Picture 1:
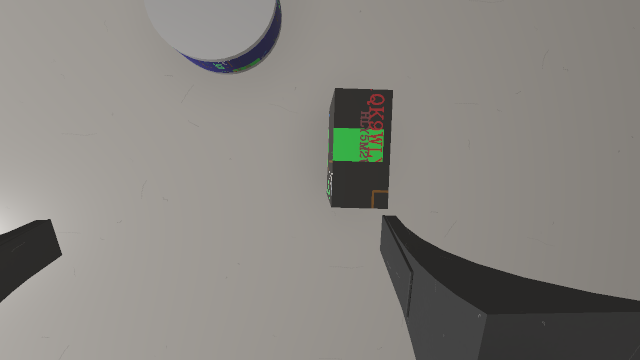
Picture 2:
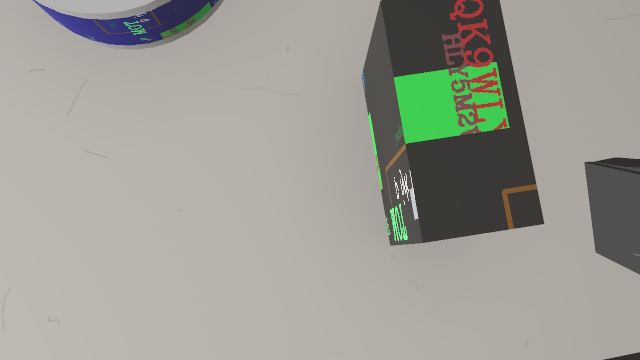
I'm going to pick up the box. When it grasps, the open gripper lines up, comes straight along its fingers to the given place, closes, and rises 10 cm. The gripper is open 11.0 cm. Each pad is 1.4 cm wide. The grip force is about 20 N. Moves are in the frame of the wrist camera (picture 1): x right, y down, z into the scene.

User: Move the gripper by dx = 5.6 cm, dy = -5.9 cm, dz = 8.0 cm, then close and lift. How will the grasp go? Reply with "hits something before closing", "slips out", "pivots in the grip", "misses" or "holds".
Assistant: holds
